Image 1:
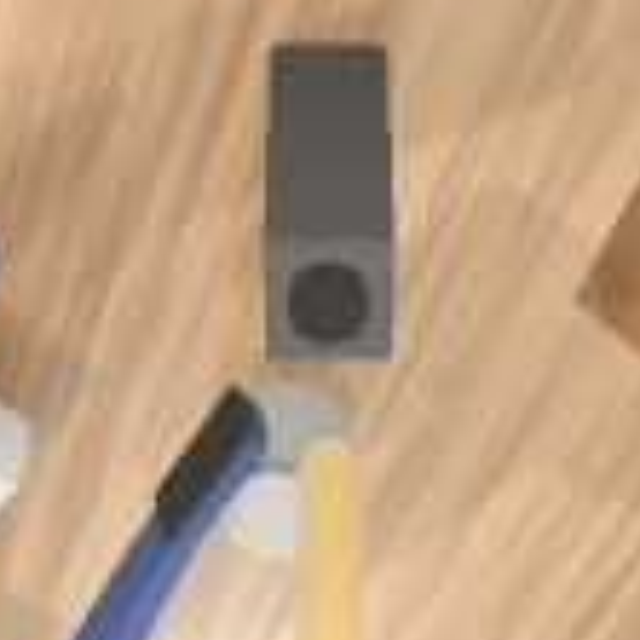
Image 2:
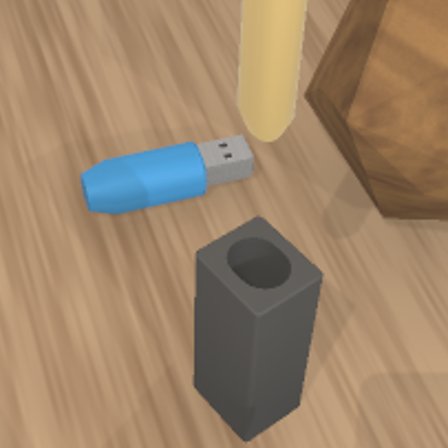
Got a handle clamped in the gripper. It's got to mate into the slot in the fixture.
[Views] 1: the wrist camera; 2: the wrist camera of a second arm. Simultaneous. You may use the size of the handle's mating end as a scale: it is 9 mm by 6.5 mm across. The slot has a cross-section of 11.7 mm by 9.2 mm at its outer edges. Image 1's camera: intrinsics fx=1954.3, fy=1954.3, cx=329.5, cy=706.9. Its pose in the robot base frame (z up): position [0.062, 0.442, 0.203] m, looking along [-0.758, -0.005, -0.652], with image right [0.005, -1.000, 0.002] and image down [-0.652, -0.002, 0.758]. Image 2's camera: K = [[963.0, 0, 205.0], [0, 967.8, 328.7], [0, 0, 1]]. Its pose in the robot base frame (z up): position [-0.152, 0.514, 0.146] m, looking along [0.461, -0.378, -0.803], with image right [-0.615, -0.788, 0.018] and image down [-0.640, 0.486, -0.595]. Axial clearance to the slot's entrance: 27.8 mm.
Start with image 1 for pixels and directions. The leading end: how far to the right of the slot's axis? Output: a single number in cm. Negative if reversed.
0.0

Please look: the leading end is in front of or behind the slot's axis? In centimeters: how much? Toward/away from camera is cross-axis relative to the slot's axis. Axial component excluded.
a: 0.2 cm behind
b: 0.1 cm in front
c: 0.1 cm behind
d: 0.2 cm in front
d

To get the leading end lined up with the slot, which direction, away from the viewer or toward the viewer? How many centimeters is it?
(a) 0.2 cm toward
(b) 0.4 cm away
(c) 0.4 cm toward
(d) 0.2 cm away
d

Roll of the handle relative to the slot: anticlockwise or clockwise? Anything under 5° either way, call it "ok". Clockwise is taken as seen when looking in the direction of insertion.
ok
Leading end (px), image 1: [329, 458]
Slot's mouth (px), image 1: [328, 304]
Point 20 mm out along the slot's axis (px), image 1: [329, 420]
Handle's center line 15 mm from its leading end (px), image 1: [329, 560]
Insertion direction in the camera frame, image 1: [0.00, -0.76, 0.65]
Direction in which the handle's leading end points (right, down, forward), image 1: [0.00, -0.76, 0.66]
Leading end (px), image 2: [263, 129]
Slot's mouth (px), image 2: [258, 262]
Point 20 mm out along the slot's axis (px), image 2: [267, 175]
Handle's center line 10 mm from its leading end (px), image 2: [268, 73]
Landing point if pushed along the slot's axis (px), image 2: [252, 256]
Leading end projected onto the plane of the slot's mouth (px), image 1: [329, 292]
